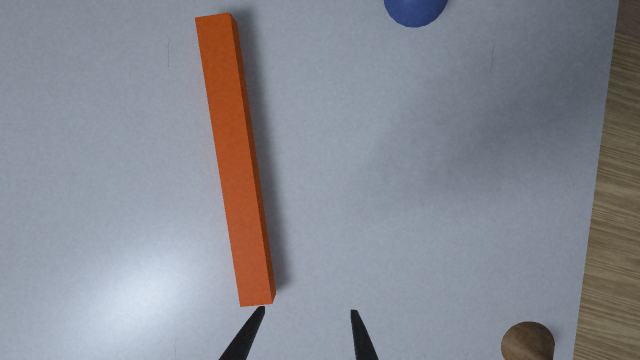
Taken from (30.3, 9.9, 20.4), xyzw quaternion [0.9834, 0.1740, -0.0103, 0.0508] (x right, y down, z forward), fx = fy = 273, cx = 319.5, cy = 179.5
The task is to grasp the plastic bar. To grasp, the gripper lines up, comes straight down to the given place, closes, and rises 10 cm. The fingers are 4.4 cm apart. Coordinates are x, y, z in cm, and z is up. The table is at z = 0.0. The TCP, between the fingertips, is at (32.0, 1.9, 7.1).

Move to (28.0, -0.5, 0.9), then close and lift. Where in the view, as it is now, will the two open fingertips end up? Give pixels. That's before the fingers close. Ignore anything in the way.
(226, 272) and (284, 274)

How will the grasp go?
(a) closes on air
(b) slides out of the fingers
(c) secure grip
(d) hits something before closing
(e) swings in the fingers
c

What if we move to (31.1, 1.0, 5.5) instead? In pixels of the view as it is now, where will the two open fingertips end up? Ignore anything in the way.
(253, 302) and (329, 304)

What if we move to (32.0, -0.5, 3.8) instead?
(265, 312) and (333, 315)

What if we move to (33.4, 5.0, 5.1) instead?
(314, 250) and (390, 252)
